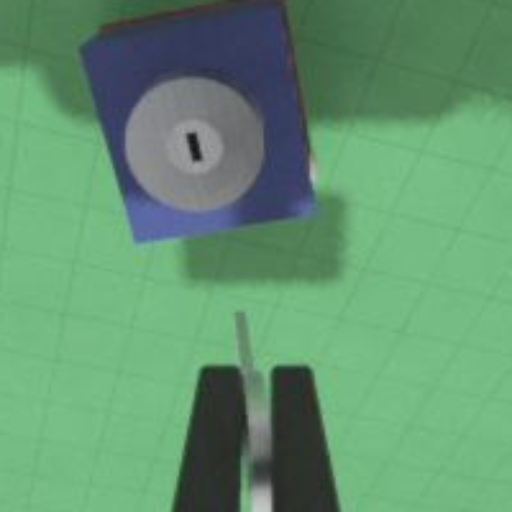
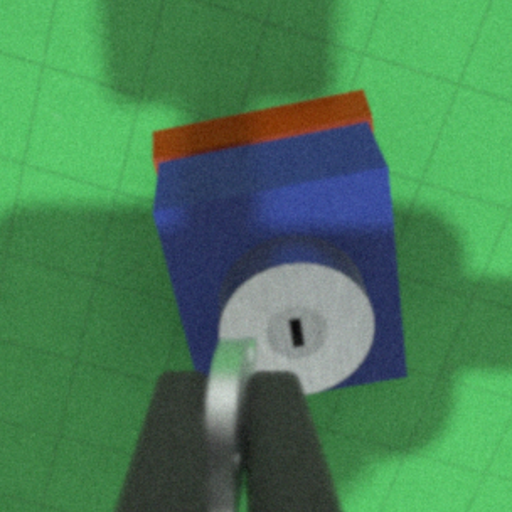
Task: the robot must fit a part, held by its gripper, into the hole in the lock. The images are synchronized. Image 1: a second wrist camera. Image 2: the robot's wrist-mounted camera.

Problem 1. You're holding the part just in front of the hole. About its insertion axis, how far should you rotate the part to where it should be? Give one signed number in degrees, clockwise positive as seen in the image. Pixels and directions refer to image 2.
-11°
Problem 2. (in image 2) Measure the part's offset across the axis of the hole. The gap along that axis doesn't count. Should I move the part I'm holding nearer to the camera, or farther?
I should move it farther.
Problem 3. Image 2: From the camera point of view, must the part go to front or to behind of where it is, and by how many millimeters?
To behind, 22.8 mm
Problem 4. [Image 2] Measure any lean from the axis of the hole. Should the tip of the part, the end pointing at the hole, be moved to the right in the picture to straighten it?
No
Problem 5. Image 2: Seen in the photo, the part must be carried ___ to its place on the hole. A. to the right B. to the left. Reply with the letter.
A
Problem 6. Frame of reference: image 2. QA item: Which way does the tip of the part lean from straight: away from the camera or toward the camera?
The tip leans 13° away from the camera.
